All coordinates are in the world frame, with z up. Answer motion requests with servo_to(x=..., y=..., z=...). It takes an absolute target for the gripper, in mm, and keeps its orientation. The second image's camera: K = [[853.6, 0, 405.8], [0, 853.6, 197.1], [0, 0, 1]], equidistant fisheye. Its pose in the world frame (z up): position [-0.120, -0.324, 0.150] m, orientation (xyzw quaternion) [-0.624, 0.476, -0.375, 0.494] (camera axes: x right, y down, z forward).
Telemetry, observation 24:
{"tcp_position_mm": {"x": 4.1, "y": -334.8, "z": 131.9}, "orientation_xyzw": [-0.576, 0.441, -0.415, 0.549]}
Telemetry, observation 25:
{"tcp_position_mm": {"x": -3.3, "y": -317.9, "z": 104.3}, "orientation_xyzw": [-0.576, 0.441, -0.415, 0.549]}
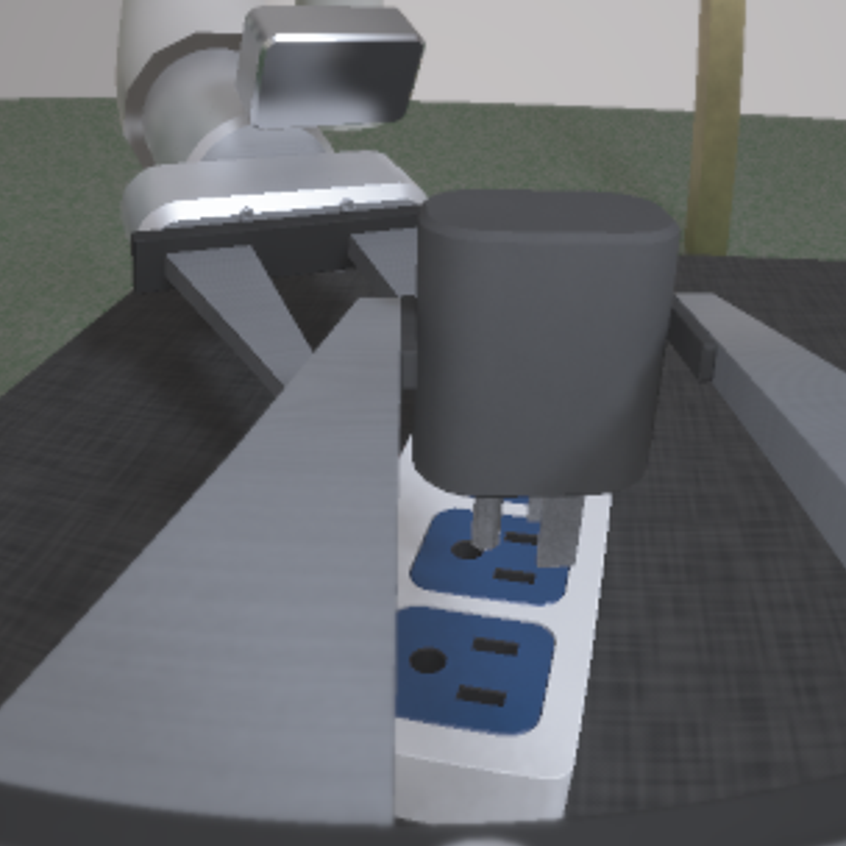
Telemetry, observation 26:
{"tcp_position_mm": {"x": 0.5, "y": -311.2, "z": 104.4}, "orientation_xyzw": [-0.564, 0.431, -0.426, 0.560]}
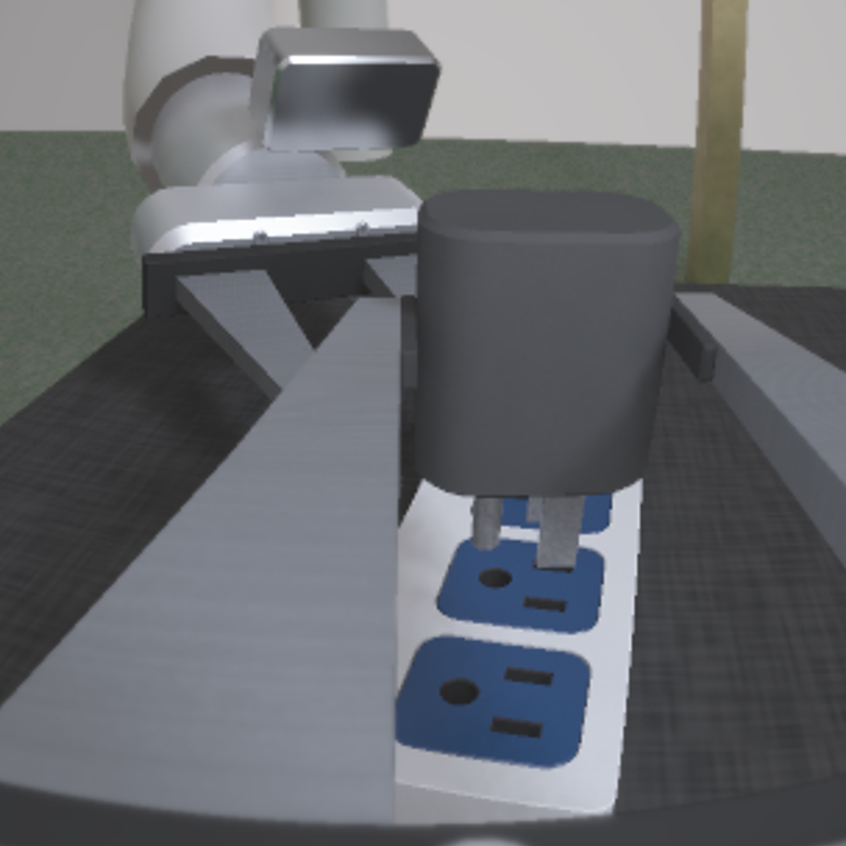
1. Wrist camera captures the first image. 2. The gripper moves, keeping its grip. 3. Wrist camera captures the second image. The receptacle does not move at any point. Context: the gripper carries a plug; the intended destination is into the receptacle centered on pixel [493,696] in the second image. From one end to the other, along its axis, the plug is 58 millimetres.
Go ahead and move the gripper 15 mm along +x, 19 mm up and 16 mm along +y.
servo_to(x=15.5, y=-295.2, z=123.4)
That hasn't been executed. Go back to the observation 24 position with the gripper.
servo_to(x=4.1, y=-334.8, z=131.9)
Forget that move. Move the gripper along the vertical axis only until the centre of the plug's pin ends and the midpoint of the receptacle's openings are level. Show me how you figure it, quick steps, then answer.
Now at {"x": 0.5, "y": -311.2, "z": 104.4}
Move by {"x": 0.0, "y": 0.0, "z": -23.9}
x: 0.5 + 0.0 = 0.5
y: -311.2 + 0.0 = -311.2
z: 104.4 - 23.9 = 80.5
So: servo_to(x=0.5, y=-311.2, z=80.5)
